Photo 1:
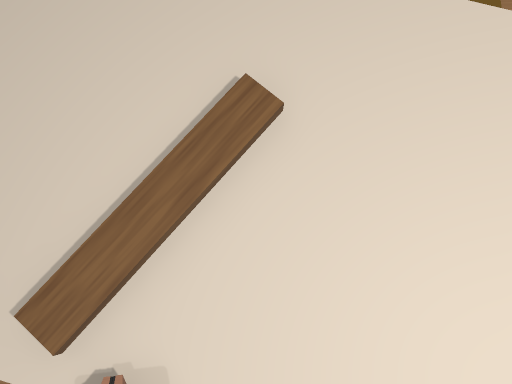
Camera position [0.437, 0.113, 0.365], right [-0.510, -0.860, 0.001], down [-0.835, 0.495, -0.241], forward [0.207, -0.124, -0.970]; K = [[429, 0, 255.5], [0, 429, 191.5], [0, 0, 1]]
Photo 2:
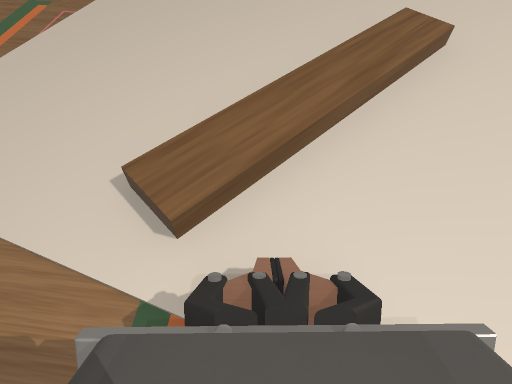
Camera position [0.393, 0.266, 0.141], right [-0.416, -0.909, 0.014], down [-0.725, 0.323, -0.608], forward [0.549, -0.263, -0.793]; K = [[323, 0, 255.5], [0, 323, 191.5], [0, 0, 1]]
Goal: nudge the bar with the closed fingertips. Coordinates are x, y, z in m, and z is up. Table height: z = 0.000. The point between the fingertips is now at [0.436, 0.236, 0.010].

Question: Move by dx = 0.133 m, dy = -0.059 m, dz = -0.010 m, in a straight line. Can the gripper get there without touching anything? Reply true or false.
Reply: false
